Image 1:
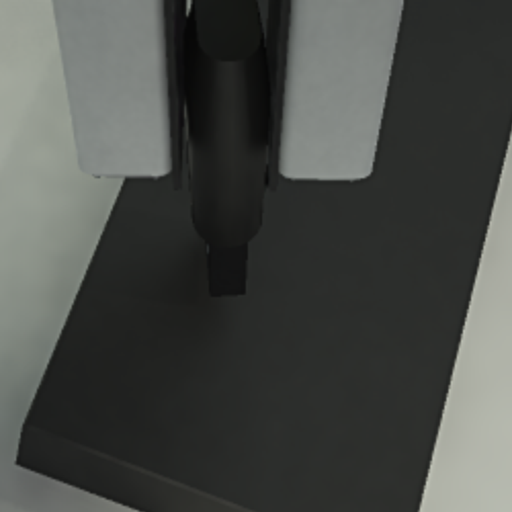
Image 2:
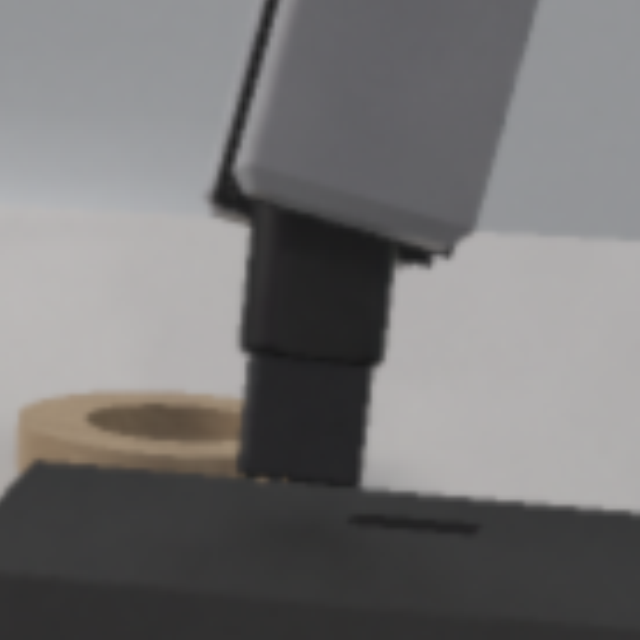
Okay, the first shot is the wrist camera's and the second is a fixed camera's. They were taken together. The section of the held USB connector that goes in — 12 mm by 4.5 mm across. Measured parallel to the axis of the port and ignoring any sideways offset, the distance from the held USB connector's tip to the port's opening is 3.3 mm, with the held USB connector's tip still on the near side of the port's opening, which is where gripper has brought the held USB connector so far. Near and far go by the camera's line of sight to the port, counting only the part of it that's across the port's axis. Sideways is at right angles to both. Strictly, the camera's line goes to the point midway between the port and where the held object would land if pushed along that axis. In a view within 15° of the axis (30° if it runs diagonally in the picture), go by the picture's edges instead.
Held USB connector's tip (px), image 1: (224, 256)
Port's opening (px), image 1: (243, 196)
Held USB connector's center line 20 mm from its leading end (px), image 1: (225, 146)
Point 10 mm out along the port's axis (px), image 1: (266, 152)
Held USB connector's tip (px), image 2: (298, 481)
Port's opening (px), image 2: (413, 524)
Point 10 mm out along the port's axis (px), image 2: (422, 424)
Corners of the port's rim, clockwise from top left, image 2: (353, 513), (480, 524), (475, 535), (347, 524)
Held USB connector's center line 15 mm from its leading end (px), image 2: (313, 329)
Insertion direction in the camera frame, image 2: [-0.05, 0.93, 0.36]
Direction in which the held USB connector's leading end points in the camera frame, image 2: [-0.10, 0.99, 0.10]
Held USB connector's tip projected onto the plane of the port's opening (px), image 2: (295, 513)
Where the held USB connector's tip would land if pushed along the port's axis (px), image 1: (217, 268)

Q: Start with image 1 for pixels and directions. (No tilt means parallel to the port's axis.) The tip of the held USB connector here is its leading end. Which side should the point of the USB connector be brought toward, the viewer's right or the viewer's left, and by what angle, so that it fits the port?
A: The viewer's left, 15°

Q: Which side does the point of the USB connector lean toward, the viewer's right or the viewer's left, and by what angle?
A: The viewer's right, 15°

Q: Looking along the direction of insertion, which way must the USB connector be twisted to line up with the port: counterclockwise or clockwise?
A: clockwise

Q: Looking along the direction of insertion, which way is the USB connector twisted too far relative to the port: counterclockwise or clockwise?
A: counterclockwise

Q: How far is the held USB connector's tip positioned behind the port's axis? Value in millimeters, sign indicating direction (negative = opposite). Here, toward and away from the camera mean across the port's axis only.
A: -11.8

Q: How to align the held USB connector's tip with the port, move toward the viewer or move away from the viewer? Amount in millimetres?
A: Away, 11.8 mm

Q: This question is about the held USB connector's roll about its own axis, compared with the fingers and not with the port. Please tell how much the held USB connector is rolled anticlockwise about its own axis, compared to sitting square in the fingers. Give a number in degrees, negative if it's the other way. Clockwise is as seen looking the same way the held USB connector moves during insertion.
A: 5

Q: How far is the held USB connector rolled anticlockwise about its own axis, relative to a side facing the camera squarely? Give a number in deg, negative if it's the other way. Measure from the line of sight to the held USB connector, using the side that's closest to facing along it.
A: 5

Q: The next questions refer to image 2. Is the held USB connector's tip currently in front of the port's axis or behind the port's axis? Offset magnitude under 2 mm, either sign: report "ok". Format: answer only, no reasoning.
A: ok
